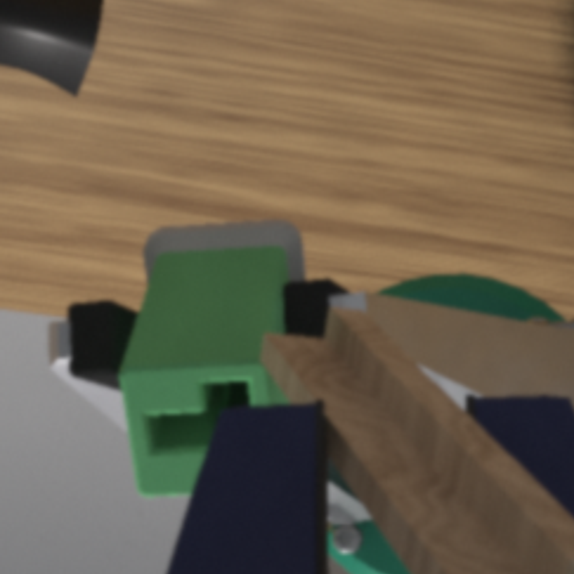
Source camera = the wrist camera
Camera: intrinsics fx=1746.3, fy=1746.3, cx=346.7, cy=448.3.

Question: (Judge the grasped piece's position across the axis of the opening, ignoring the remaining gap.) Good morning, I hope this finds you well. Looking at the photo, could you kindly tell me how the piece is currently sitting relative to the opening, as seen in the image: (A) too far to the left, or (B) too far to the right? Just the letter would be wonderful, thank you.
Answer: B

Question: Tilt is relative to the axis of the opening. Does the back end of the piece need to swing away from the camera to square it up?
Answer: Yes

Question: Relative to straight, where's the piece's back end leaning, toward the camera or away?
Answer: It's leaning toward the camera.

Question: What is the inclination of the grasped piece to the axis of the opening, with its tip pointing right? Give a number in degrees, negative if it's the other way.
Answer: -13

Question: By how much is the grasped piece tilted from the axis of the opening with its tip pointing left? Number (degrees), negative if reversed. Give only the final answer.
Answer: 13

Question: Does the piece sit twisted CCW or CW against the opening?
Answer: It sits twisted 15° CW.

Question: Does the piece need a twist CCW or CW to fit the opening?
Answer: It needs a 15° twist CCW.

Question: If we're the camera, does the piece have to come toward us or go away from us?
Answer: away from us

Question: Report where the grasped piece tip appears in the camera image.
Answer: [307, 350]

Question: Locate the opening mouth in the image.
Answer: [201, 431]

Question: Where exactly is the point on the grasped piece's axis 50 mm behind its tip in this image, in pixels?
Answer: [480, 561]

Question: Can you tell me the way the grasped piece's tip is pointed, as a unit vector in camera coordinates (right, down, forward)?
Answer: [-0.23, -0.31, 0.92]

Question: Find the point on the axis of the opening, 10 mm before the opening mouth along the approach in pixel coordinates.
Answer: [189, 486]

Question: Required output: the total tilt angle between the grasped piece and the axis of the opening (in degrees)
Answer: 18°
